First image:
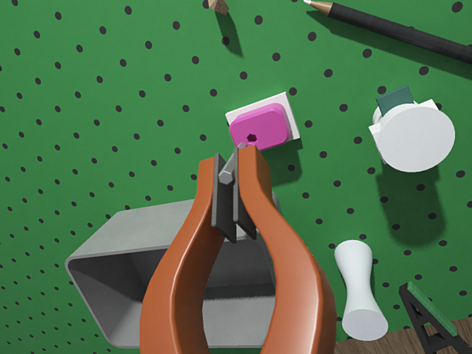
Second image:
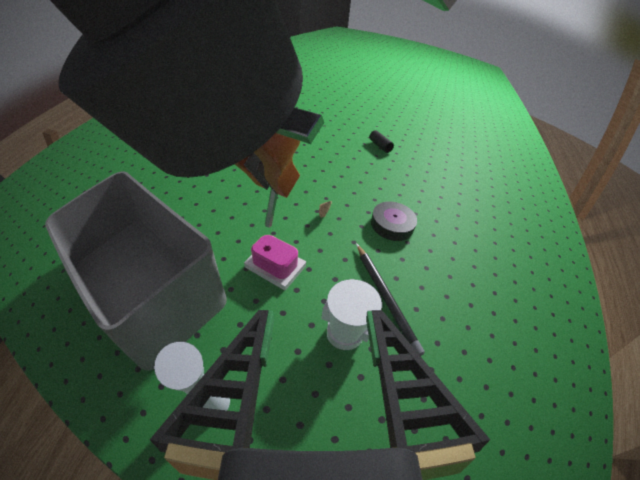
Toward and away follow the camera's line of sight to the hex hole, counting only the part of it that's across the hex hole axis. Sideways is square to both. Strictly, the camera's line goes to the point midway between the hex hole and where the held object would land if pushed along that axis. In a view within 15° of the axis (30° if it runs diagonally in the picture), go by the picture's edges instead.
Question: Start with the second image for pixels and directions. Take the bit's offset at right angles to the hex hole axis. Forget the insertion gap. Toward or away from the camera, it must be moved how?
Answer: Toward the camera
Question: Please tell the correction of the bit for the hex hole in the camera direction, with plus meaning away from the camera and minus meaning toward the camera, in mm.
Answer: -2.2 mm
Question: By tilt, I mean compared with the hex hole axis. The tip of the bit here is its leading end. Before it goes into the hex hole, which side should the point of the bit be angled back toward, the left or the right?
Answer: It should be angled back toward the right.
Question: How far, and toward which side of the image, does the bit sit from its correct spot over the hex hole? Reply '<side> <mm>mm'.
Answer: right 2.1mm
